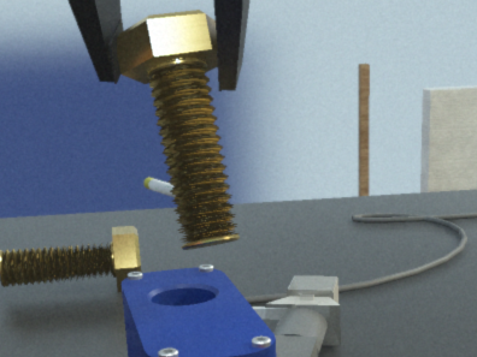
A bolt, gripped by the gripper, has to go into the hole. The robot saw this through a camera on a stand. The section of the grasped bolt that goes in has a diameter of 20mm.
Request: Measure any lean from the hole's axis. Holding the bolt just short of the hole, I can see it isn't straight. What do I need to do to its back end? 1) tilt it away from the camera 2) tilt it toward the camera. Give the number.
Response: 2
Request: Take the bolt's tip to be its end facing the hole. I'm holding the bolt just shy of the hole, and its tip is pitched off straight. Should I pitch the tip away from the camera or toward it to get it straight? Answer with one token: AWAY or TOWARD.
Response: AWAY
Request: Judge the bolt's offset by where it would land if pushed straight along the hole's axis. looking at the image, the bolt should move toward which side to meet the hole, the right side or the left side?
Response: the left side
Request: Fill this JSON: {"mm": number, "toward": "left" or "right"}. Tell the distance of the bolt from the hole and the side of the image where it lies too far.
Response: {"mm": 10, "toward": "right"}
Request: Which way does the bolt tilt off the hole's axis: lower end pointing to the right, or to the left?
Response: right
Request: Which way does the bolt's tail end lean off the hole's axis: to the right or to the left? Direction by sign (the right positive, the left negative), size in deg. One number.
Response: -7
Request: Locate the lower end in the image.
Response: (211, 244)
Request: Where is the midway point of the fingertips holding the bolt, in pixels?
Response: (172, 74)
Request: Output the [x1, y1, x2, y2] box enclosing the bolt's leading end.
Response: [183, 239, 238, 250]
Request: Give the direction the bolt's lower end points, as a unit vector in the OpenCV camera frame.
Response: [0.19, 0.98, 0.02]
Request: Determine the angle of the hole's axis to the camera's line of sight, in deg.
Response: 72
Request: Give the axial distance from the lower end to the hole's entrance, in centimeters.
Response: 1.6
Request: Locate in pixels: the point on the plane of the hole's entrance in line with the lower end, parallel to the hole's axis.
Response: (213, 292)
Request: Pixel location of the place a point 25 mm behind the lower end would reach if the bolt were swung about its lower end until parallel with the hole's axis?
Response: (206, 167)
